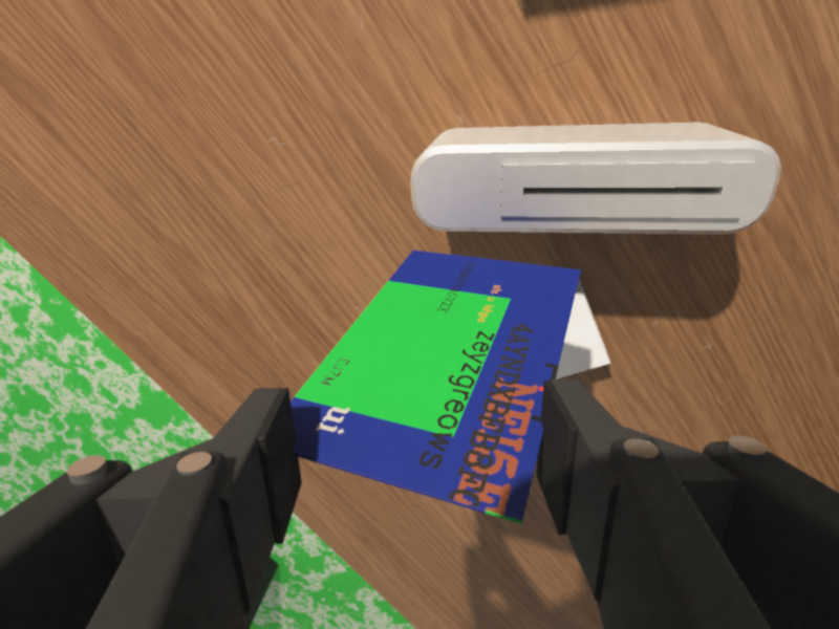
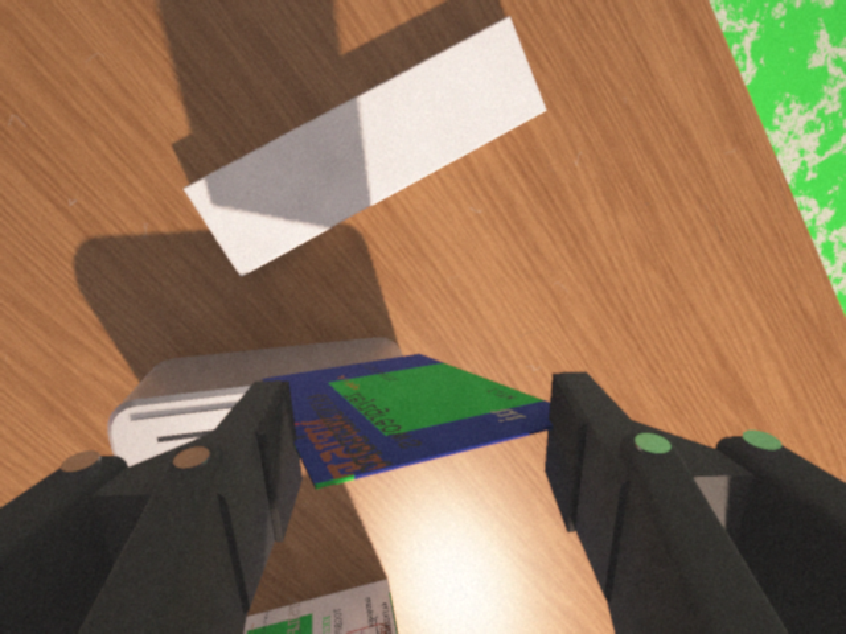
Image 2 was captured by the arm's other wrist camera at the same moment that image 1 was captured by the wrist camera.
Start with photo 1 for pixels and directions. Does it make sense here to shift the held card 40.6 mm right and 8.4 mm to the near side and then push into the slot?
No. Swing the held card's tail end 14° right and 4° to the near side, pivoting on its tip. Then make that move, and slide it straight in.

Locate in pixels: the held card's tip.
(492, 260)

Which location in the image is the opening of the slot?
(619, 191)

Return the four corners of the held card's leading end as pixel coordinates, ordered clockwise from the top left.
(417, 250), (576, 269), (575, 271), (417, 252)

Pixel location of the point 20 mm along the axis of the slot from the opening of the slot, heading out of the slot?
(633, 209)

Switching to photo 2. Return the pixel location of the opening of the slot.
(243, 428)

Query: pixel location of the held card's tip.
(345, 366)

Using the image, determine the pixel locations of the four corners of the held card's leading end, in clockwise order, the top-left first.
(266, 377), (415, 353), (416, 356), (266, 380)

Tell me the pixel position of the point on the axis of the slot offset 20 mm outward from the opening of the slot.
(234, 458)

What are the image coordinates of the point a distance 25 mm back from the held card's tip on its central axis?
(367, 381)

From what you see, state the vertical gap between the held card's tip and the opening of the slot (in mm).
5.7

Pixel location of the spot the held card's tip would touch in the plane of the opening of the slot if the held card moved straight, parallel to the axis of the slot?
(344, 361)

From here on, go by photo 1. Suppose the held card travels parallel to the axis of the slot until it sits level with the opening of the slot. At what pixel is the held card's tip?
(492, 254)
